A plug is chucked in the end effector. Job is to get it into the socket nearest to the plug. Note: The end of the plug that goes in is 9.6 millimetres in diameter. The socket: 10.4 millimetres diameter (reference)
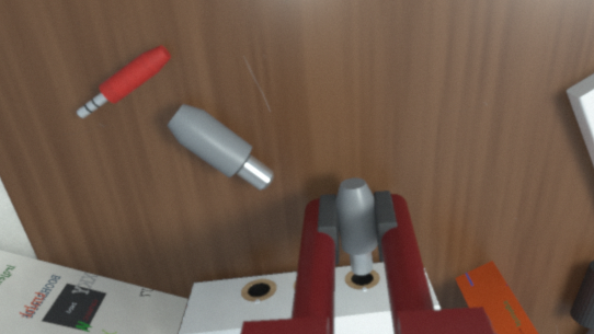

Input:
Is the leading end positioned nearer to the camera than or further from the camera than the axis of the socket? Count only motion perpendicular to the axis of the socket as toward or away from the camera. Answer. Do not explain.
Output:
nearer
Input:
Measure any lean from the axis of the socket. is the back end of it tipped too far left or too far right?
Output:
left
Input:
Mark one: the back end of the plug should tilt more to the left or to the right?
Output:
right
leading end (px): [362, 270]
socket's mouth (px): [362, 278]
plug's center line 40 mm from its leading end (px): [353, 189]
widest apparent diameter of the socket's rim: 23 px
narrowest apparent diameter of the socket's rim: 14 px
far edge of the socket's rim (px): [361, 271]
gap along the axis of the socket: 7 mm
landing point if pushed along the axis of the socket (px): [362, 282]
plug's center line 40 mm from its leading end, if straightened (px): [357, 189]
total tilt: 2 degrees
